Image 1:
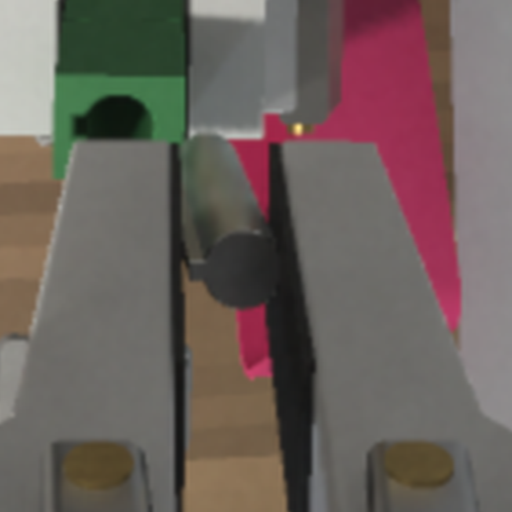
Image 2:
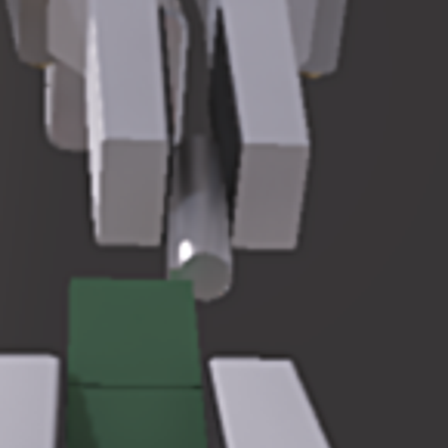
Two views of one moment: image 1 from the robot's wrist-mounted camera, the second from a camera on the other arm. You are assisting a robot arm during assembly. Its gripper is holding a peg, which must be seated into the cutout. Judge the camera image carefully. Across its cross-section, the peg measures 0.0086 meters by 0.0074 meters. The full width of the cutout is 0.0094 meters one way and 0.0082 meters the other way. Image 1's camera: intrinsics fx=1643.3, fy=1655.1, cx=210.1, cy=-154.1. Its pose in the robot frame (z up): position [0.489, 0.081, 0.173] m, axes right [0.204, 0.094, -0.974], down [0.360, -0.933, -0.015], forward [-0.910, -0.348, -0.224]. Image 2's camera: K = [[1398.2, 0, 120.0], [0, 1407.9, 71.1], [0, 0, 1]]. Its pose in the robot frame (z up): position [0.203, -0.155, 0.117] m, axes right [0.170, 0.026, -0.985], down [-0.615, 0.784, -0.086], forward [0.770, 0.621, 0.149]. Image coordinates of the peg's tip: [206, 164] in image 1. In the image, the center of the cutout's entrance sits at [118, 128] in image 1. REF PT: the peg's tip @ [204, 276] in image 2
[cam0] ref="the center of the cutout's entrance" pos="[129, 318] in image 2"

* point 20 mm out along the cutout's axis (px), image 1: [114, 206]
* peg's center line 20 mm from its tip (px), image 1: [222, 212]
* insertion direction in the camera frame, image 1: [-0.03, -0.25, 0.97]
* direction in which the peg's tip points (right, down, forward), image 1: [-0.09, -0.05, 0.99]
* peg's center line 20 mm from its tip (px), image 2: [201, 209]
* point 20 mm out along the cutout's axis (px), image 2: [127, 221]
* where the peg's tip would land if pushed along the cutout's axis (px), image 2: [208, 315]
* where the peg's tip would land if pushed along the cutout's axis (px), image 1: [204, 136]
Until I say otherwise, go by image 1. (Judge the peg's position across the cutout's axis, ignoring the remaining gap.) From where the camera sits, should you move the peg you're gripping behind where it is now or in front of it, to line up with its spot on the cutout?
In front
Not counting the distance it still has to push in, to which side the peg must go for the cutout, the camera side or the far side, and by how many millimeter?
To the camera side, 1.1 mm.
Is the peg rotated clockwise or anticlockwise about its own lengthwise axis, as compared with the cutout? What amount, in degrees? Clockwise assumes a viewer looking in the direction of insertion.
anticlockwise, 1°
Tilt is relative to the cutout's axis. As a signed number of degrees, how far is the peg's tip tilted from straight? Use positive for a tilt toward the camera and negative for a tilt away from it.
-11°
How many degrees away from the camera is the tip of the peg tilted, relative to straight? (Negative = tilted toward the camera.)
11°
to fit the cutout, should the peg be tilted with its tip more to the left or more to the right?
right
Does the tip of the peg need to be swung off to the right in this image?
Yes.
